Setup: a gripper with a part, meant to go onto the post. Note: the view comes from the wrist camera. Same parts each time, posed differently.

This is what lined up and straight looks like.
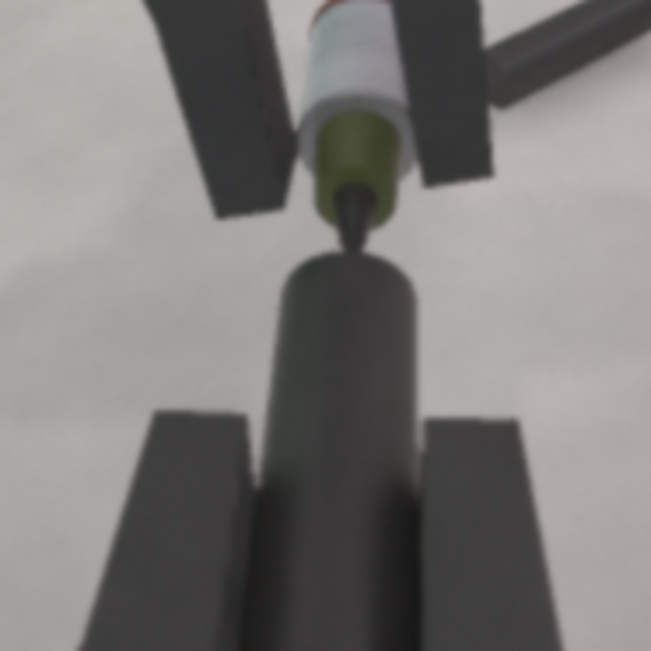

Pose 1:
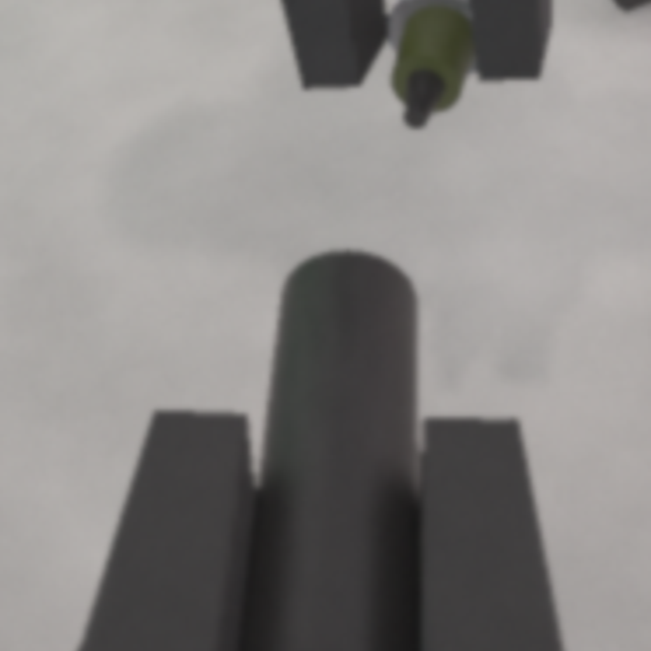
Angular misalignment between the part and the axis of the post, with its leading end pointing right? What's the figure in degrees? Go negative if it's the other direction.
-9
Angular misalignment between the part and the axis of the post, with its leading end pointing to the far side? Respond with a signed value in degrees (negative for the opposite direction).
9
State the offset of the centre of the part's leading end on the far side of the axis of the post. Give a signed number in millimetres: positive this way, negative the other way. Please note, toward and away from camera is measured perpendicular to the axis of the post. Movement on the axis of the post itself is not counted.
-5.4
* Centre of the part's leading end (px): [349, 300]
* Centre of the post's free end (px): [415, 119]

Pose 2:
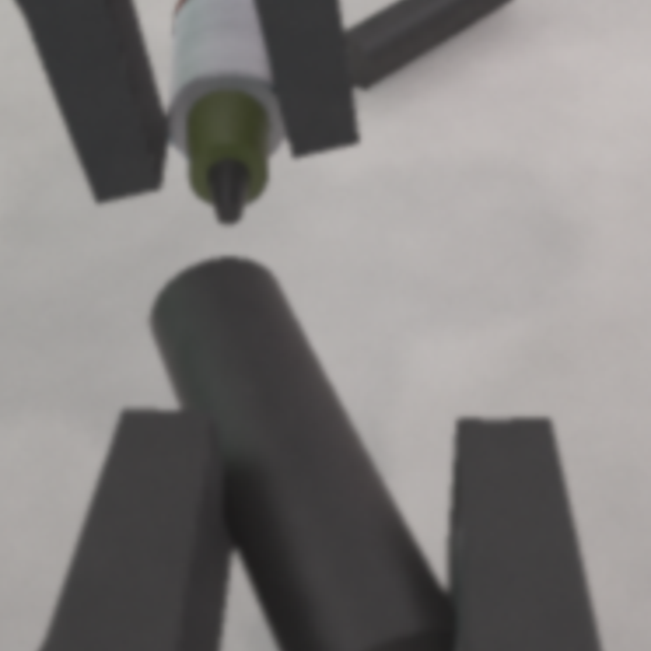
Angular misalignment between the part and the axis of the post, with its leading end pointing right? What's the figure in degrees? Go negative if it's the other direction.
-16
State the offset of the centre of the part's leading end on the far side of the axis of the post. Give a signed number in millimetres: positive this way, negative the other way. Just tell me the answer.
-0.5
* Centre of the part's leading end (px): [215, 309]
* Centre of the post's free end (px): [229, 214]

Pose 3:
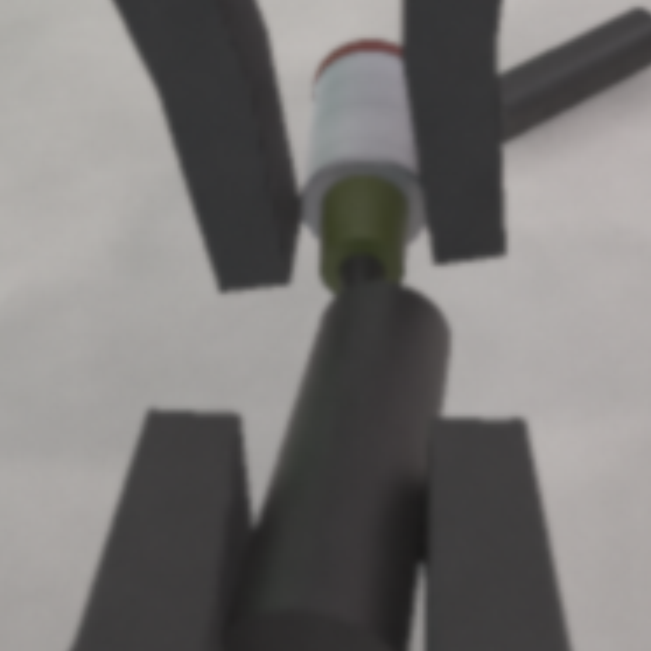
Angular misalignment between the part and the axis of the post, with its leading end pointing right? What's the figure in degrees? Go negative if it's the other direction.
6
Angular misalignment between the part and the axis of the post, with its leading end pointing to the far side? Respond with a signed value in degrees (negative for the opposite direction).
10
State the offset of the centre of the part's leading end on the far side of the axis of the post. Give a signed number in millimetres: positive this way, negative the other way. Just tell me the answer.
0.1
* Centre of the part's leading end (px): [384, 337]
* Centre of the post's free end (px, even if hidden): [359, 316]

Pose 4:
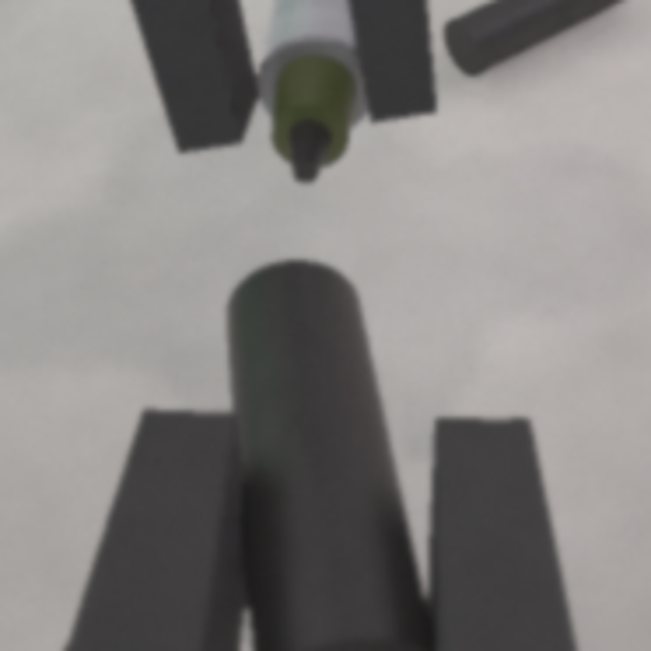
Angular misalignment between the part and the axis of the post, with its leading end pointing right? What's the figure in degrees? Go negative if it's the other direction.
-9
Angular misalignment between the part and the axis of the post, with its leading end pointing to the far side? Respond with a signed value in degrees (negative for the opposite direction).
5
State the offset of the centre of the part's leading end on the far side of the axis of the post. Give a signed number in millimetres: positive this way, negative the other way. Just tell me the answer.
2.7
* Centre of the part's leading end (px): [293, 312]
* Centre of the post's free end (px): [305, 173]

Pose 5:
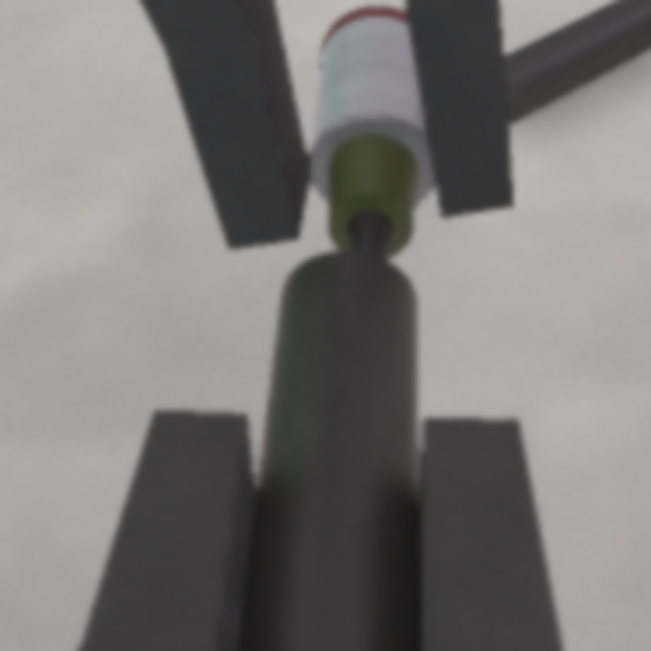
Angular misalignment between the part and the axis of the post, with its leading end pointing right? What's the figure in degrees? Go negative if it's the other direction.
0
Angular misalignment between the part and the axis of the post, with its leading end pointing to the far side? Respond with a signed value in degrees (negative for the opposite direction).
0
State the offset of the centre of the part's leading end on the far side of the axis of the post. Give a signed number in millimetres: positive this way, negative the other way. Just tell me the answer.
-0.4
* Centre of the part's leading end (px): [349, 300]
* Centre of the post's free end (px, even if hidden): [368, 271]

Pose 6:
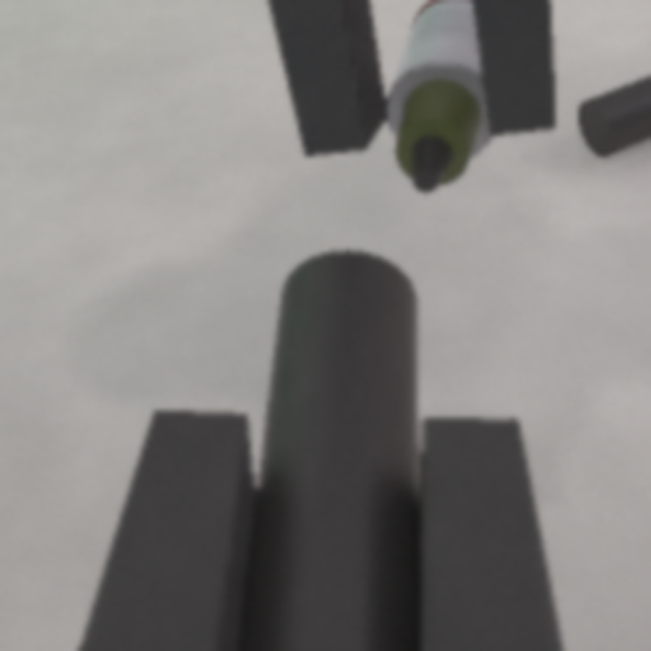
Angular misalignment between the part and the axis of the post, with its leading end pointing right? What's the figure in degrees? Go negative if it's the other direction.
-9
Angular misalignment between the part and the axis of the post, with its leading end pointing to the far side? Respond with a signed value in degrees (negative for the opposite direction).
-5
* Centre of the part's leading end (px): [349, 300]
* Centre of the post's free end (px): [425, 181]

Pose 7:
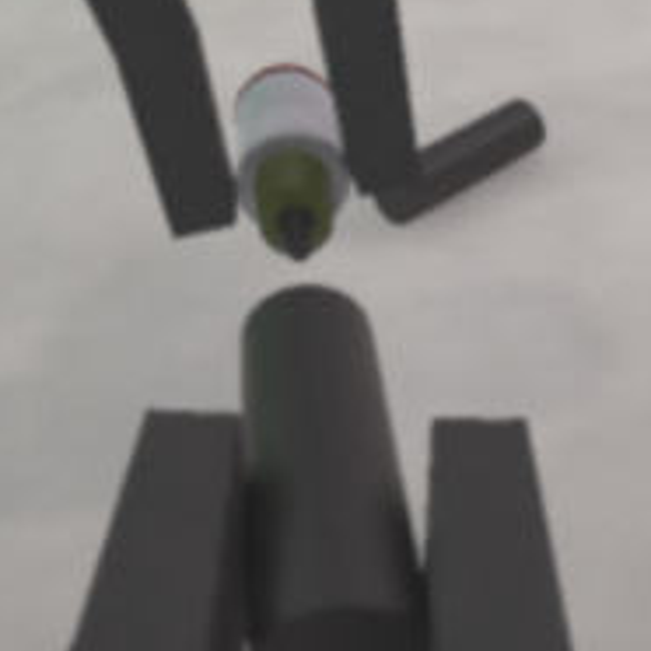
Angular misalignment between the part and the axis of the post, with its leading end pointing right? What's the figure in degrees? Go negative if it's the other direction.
0
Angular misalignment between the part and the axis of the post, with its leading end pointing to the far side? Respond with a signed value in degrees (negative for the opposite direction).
0
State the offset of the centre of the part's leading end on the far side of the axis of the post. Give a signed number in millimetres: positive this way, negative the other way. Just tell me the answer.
-0.1
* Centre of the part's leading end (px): [306, 340]
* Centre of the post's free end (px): [299, 250]
